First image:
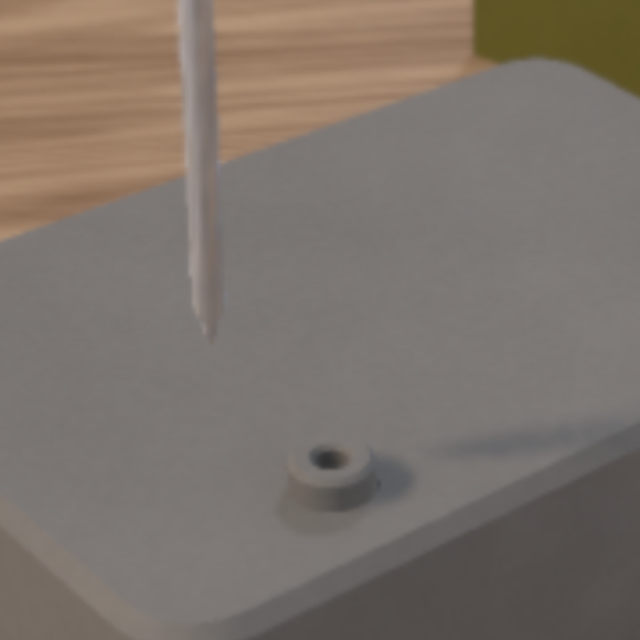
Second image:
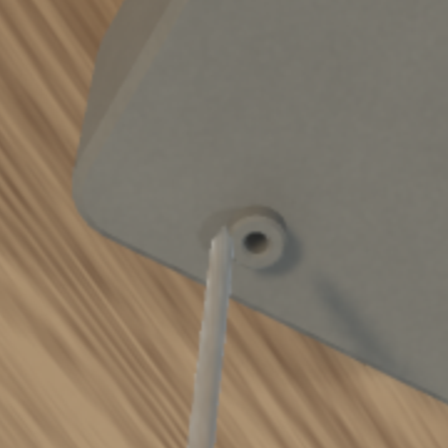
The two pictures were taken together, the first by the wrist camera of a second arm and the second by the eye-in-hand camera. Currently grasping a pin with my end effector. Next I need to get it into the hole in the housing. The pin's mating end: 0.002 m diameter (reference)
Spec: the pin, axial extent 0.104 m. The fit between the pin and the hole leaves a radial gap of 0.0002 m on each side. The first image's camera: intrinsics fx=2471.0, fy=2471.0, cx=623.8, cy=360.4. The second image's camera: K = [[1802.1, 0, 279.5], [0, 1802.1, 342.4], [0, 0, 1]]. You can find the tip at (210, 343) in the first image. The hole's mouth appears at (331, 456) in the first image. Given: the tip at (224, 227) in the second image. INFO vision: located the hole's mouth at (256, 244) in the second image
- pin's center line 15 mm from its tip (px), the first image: (201, 134)
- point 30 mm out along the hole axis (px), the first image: (314, 29)
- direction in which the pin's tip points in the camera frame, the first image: [-0.06, 0.82, 0.57]
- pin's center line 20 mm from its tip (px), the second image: (210, 359)
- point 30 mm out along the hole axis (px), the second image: (253, 429)
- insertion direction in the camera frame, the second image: [0.00, -0.54, 0.84]
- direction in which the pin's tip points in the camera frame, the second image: [0.03, -0.58, 0.82]
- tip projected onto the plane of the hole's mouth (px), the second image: (227, 181)
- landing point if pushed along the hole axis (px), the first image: (218, 458)
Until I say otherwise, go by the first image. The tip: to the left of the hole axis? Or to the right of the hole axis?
left
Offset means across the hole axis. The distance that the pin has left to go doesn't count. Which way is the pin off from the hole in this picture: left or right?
left
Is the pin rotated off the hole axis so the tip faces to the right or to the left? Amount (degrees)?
1.3° left
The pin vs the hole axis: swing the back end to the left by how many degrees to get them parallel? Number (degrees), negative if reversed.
1.3
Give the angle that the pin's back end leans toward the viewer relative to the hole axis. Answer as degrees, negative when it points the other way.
3.0
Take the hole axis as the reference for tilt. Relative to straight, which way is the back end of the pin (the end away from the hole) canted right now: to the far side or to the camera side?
Camera side
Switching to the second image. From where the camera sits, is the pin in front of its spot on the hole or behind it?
in front
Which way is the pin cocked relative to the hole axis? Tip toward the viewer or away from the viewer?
toward
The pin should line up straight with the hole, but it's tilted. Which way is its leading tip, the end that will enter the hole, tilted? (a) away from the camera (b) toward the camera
b
